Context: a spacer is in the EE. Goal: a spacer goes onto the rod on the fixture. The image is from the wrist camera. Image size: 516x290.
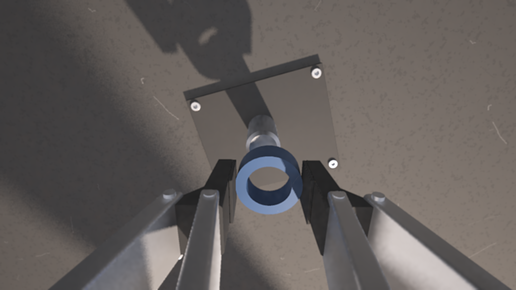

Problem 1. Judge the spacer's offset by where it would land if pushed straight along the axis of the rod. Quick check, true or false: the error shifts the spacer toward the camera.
False

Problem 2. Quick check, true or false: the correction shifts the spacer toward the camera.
True

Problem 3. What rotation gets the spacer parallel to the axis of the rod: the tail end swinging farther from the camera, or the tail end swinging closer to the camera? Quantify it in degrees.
Closer, 2.0 degrees
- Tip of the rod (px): (263, 148)
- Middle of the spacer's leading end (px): (268, 173)
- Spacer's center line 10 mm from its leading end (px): (268, 182)
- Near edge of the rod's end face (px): (262, 134)
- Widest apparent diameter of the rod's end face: 28 px
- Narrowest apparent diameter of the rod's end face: 26 px
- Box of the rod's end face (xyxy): [249, 134, 277, 160]
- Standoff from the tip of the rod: 8.6 mm
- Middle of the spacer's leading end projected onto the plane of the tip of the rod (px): (268, 166)
